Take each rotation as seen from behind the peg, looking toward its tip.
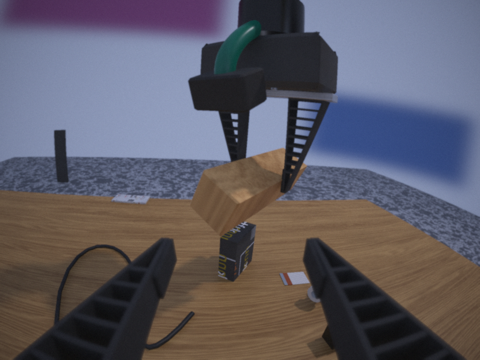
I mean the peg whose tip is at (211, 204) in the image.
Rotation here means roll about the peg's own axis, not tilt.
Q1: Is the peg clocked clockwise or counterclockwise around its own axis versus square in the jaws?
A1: Counterclockwise

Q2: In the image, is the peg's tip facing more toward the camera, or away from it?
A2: Toward
